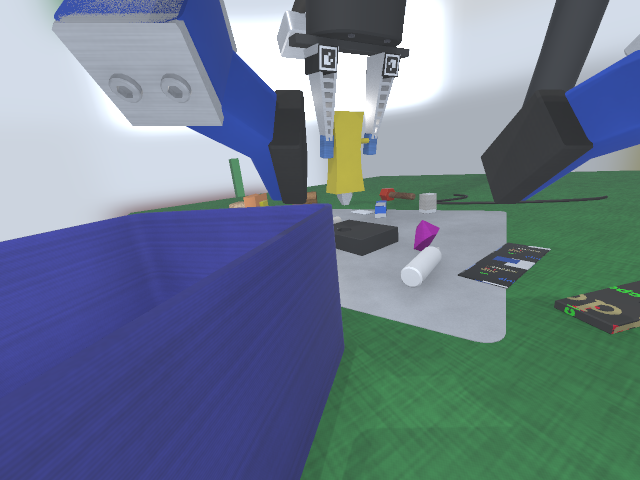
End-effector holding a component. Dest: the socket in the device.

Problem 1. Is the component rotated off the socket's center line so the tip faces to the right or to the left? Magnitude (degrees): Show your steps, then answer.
Tip at [345, 204]
50 mm back along its center line: [344, 152]
If it were straight, that would be at [341, 153]
The difference has a component of 2.3 px to the right
At about 1.04 px/mm, that's 2.3 / 1.04 = 2.2 mm
Its tail end leans asin(2.2 / 50) = 3° that way, so its tip points to the left
Final answer: 3° left
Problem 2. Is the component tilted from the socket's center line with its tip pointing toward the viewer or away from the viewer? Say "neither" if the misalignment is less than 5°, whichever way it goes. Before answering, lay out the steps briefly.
If it were straight, the component would be seen about 81° from end-on
It's seen about 80° from end-on
Its tail end leans 81 - 80 = 1° toward the viewer, so its tip points away from the viewer
Final answer: neither
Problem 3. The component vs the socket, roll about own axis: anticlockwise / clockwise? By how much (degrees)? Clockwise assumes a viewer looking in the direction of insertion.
Hard to tell from this view: probably between 19° clockwise and 12° anticlockwise. A closer look or another angle would help.
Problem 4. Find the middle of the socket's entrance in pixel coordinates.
[344, 229]
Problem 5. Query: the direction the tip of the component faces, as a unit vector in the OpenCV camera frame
[0.06, 0.95, 0.29]
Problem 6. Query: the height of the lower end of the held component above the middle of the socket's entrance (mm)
27.0
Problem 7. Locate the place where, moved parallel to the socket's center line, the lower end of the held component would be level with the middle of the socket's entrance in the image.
[347, 230]
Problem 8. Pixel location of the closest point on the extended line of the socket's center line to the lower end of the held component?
[342, 204]
